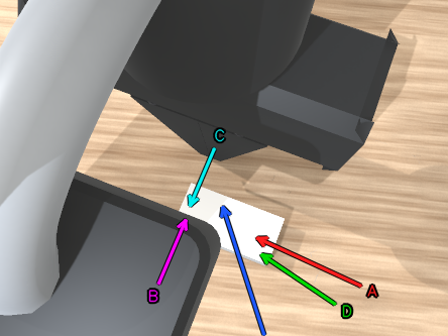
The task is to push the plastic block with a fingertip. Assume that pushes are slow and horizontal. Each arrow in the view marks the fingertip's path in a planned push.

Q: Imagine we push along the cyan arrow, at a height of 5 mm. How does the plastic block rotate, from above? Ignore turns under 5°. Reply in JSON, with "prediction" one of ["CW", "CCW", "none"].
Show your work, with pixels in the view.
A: The push goes from (214, 149) to (190, 204).
In the view, it goes mostly down.
The center of mass is at (228, 224).
The push's line passes left of the center of mass.
Pushing down, left of the center of mass, turns it counterclockwise.
Answer: {"prediction": "CCW"}
